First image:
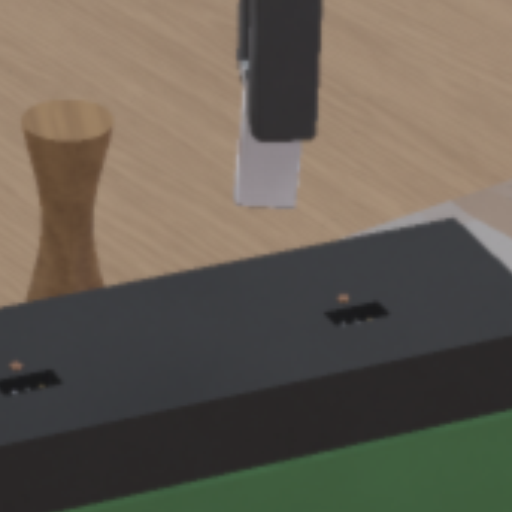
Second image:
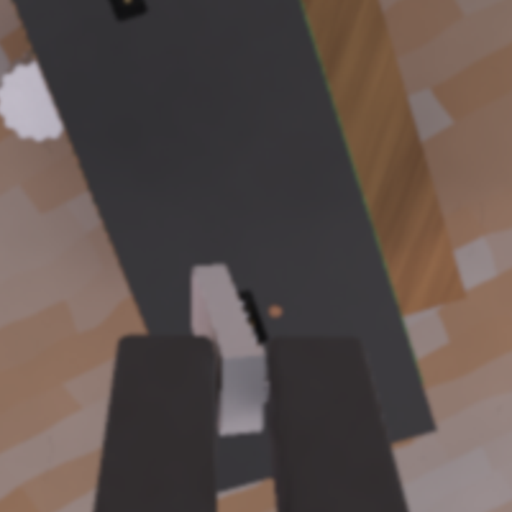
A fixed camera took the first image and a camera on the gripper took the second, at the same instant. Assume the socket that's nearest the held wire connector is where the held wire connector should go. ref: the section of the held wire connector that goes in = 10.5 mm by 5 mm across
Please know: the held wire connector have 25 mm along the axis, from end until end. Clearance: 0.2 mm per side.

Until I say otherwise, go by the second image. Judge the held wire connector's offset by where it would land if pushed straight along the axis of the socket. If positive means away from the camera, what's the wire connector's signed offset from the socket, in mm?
-18 mm
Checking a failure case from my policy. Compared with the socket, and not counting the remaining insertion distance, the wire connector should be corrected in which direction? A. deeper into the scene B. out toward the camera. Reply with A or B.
A
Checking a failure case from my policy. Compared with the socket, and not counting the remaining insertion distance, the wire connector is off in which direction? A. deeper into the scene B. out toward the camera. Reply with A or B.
B
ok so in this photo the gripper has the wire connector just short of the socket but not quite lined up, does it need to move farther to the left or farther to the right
farther to the right
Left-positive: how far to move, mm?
-6 mm
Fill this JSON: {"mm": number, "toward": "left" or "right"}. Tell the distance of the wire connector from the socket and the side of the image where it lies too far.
{"mm": 6, "toward": "left"}
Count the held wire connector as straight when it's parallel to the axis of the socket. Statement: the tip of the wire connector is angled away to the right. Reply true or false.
false
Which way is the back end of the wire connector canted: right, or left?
It's canted right.
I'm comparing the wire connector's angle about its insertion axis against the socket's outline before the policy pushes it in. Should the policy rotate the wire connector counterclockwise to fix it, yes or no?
Yes.
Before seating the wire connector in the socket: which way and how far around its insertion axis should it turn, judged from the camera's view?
counterclockwise 20°
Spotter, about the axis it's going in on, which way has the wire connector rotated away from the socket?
Clockwise
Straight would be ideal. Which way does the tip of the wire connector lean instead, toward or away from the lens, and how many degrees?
Toward the lens, 5°
